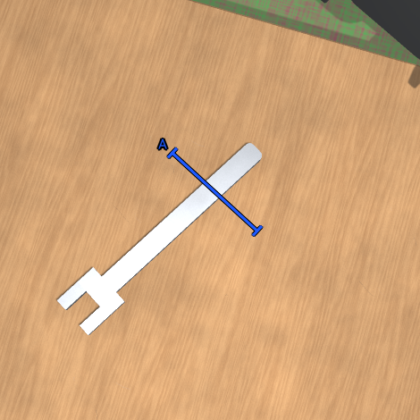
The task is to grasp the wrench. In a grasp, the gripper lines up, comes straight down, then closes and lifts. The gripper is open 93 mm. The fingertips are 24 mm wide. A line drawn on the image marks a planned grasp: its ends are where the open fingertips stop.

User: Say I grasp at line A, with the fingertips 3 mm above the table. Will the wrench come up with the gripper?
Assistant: Yes.
